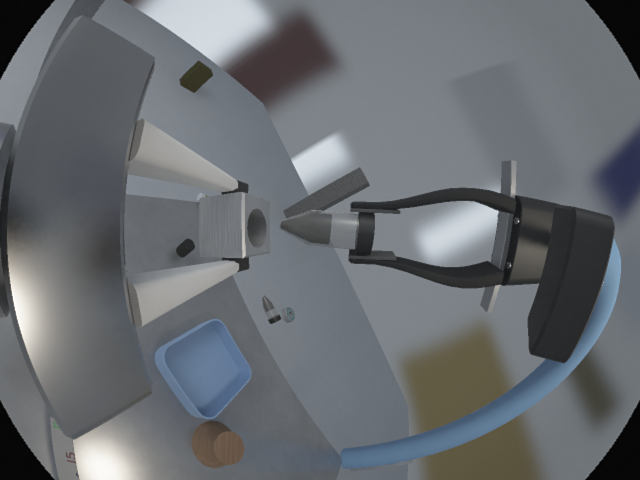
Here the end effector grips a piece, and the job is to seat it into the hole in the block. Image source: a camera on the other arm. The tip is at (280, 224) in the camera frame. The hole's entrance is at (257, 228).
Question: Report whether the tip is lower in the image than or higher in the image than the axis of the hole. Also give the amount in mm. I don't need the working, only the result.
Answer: higher, 1.7 mm

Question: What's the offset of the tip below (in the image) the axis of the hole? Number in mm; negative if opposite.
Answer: -1.7

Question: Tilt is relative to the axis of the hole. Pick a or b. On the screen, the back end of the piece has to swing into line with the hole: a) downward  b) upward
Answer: b

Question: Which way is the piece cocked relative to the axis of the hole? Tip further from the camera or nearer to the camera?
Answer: nearer

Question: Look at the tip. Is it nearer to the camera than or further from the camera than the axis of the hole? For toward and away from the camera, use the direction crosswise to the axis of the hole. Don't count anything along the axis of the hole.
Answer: further

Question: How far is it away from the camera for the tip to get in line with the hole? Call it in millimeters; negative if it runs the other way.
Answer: -14.1
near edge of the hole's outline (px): (247, 229)
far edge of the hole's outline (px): (266, 227)
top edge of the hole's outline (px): (257, 208)
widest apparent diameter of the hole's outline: 40 px
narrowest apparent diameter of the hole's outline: 19 px
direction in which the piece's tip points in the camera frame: [-0.99, -0.10, 0.10]
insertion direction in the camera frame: [-0.97, 0.01, 0.23]

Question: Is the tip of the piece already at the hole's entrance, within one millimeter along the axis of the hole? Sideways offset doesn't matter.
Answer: no
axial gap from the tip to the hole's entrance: 10.6 mm
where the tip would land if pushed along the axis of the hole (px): (267, 225)
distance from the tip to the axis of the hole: 14.2 mm
